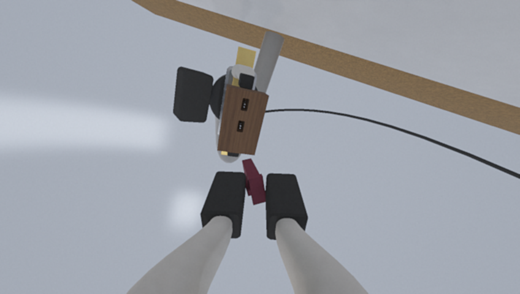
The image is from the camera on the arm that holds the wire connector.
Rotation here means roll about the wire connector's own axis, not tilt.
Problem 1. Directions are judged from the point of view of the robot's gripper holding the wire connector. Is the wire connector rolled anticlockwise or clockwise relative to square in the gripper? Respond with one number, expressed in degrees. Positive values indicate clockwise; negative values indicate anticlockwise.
-11
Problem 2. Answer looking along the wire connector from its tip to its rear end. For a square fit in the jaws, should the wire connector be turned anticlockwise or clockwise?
Anticlockwise
